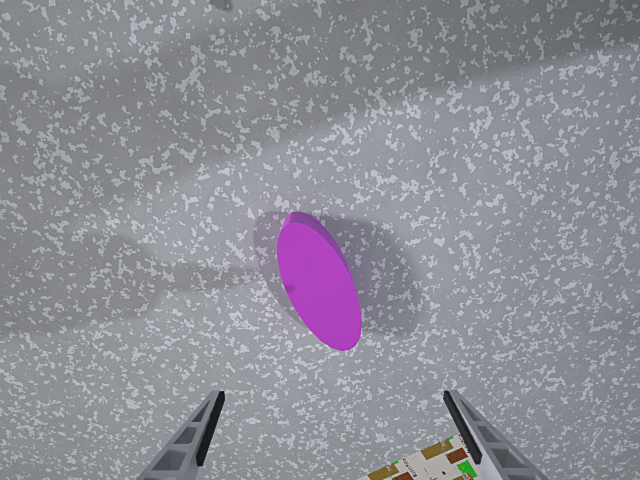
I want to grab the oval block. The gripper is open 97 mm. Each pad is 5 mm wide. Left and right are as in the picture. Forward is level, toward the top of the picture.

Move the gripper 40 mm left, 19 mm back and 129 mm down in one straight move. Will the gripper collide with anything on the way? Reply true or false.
true

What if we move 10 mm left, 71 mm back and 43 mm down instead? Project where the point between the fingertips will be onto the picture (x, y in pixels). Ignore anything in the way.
(313, 434)

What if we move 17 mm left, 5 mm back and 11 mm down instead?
(298, 385)

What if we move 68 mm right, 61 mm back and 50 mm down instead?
(432, 410)
